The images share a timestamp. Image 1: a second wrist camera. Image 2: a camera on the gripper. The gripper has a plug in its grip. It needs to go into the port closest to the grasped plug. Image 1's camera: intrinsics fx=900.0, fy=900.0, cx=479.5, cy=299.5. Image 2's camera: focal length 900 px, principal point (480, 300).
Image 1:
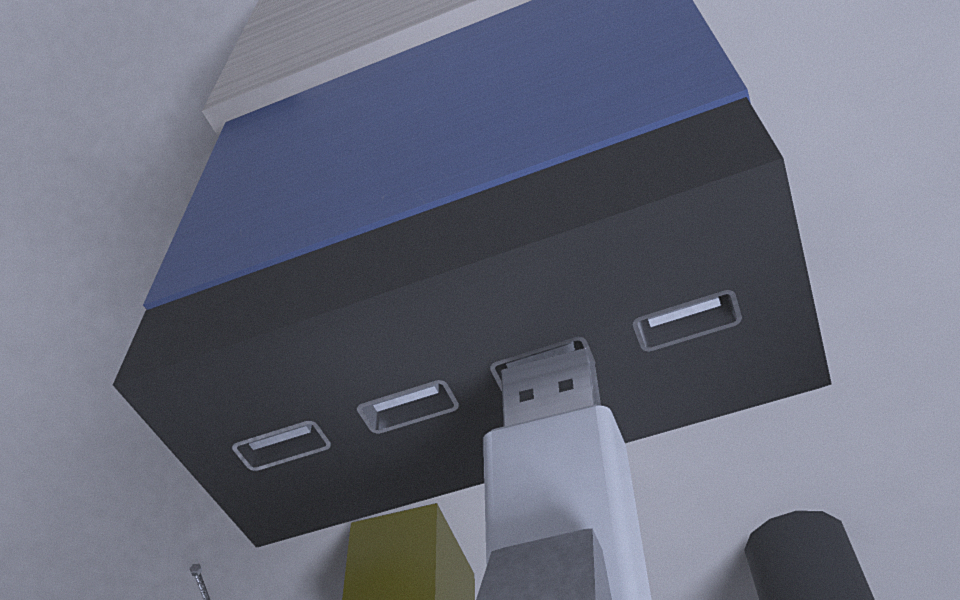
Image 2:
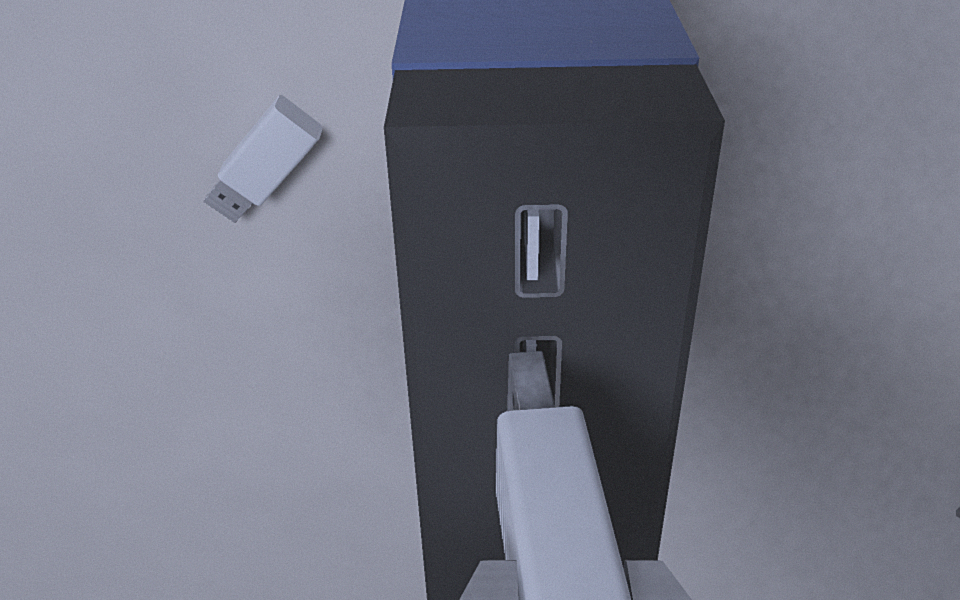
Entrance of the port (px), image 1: (542, 365)
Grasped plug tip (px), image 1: (548, 368)
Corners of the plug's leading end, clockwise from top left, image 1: (500, 368), (586, 346), (595, 367), (511, 389)
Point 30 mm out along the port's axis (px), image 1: (563, 543)
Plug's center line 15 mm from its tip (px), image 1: (556, 459)
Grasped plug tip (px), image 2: (524, 383)
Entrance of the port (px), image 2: (537, 374)
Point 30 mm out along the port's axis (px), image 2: (551, 550)
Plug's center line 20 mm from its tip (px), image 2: (547, 501)
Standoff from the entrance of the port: 3.2 mm
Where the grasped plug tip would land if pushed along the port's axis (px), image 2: (523, 368)
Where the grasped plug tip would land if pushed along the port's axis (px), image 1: (546, 352)

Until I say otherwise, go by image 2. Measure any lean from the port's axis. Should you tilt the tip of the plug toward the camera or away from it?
away

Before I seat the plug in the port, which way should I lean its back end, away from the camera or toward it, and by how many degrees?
Toward the camera, by 3 degrees.

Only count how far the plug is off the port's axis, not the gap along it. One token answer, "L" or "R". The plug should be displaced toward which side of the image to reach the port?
R

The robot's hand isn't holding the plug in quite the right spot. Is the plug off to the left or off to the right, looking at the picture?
It's off to the left.

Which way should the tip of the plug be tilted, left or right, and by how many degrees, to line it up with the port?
Right, 5 degrees

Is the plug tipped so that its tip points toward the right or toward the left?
Its tip points toward the left.

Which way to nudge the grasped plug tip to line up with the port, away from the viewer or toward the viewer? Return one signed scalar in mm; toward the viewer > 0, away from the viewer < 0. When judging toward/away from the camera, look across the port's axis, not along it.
-1.3

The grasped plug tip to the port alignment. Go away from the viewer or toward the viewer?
Away

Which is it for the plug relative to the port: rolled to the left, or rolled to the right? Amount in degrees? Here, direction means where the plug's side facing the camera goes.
1° right
